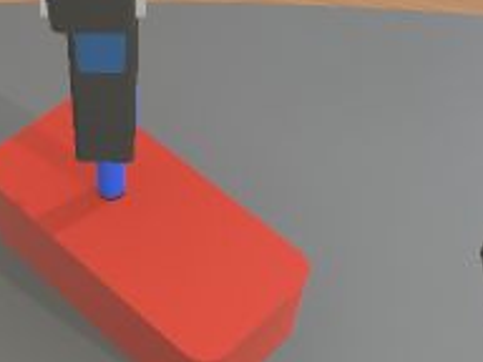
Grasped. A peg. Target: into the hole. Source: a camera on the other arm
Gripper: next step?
It's lined up and straight, so slide it straight in.

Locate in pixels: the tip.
(111, 186)

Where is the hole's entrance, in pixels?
(110, 189)

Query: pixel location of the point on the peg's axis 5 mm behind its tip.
(110, 173)

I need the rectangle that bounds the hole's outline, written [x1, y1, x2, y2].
[96, 178, 125, 200]

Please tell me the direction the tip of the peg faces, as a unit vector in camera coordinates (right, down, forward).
[-0.06, 0.57, 0.82]

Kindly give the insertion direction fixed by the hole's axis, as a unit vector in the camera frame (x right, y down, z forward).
[-0.06, 0.57, 0.82]

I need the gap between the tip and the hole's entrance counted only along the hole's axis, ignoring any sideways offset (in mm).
1.0 mm

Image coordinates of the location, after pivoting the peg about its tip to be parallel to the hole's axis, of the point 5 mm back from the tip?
(110, 173)

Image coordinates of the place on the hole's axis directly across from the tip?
(110, 186)

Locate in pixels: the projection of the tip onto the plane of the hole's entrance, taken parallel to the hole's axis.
(111, 189)
